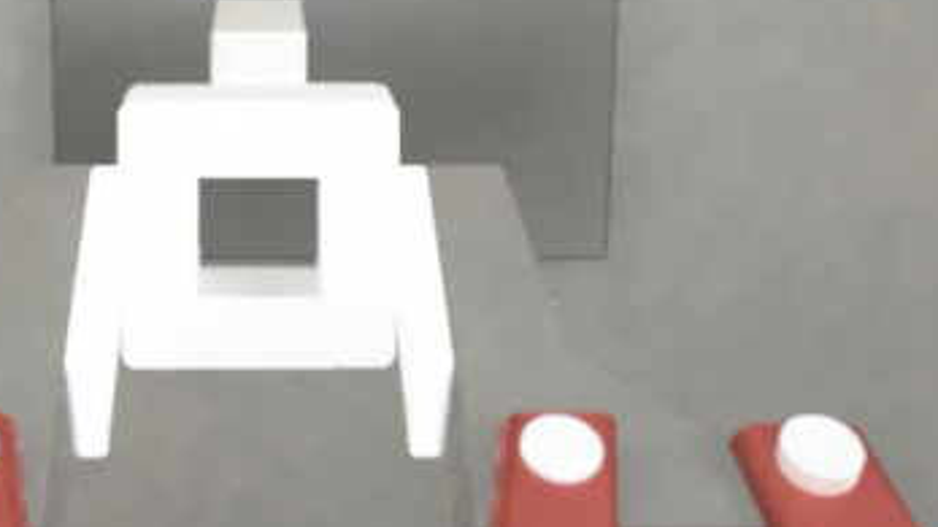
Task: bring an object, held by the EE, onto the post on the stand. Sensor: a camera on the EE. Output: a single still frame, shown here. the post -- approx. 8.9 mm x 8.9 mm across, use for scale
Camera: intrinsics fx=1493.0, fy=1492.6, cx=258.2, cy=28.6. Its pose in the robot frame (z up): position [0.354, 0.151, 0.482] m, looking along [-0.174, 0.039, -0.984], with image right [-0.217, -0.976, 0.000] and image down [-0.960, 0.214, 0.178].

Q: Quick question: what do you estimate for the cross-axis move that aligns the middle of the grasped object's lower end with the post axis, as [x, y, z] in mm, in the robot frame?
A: [5.0, -1.2, 0.0]
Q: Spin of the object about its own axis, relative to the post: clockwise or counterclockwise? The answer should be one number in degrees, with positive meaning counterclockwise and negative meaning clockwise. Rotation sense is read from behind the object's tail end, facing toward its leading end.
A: 0.0
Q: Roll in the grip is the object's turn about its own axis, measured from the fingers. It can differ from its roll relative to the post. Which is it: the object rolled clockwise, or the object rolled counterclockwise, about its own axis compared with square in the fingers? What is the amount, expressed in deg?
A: 0.0°
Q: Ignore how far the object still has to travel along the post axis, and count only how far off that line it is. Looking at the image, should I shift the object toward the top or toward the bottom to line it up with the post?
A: Shift it toward the top of the image.
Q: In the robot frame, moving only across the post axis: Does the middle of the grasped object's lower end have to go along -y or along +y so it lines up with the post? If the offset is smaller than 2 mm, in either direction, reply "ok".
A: ok
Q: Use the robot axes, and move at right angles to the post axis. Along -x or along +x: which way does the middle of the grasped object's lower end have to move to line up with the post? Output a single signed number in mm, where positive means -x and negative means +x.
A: -5.0
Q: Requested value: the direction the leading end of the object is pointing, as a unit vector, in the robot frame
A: [0.00, 0.01, -1.00]
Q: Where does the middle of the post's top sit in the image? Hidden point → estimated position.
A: (258, 81)
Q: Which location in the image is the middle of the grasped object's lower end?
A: (258, 210)
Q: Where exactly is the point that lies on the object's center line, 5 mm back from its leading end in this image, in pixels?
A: (258, 229)
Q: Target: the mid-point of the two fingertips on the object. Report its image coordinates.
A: (258, 209)
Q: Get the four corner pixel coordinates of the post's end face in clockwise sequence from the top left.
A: (230, 53), (287, 53), (287, 109), (230, 109)
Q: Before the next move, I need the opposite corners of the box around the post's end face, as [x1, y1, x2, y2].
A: [230, 53, 287, 109]
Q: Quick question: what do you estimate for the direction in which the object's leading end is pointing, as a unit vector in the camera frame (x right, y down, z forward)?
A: [-0.01, -0.18, 0.98]
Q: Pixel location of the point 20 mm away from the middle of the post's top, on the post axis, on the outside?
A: (258, 133)
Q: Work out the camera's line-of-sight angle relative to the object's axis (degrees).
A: 17.1
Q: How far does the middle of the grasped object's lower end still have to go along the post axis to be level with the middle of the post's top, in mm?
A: Can't tell exactly when looking along the axis: about 12 to 27 mm. A look from the side would settle it.
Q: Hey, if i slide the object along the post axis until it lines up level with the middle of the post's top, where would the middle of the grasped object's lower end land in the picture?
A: (258, 134)
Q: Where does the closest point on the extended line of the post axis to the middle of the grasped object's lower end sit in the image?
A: (258, 147)
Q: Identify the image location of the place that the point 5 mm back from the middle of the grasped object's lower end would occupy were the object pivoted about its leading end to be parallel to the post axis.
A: (258, 229)
